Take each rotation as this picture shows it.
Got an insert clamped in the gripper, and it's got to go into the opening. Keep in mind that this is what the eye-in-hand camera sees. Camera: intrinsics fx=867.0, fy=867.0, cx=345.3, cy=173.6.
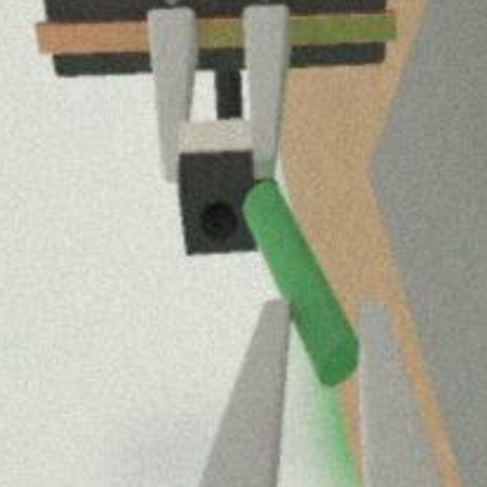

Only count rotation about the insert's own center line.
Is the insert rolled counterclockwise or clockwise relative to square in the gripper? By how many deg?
Clockwise, 21 degrees
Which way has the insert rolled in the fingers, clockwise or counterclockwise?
Clockwise
